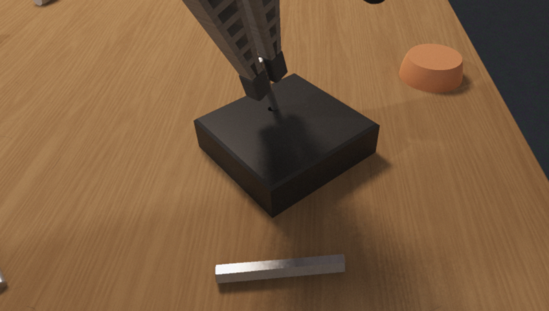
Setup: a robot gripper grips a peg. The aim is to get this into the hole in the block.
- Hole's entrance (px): (271, 108)
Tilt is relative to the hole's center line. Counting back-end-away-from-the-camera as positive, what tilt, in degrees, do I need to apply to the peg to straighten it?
11 degrees
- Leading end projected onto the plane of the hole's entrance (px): (274, 109)
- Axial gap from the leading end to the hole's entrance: 0.8 mm
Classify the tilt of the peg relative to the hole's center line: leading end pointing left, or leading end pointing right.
Right
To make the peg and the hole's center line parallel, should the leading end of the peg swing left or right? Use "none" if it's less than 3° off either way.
Left
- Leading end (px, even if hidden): (274, 108)
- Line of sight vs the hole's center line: 54°
